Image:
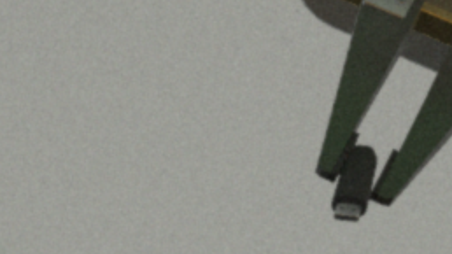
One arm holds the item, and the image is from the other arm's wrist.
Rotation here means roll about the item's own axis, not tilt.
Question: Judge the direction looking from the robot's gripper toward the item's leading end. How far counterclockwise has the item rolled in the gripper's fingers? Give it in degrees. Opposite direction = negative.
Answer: -15.7
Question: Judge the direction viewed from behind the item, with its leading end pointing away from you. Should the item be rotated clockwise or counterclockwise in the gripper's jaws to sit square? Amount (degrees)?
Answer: Counterclockwise, 15.7°
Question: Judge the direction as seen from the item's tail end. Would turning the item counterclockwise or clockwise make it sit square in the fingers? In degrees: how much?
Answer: Counterclockwise, 15.7°
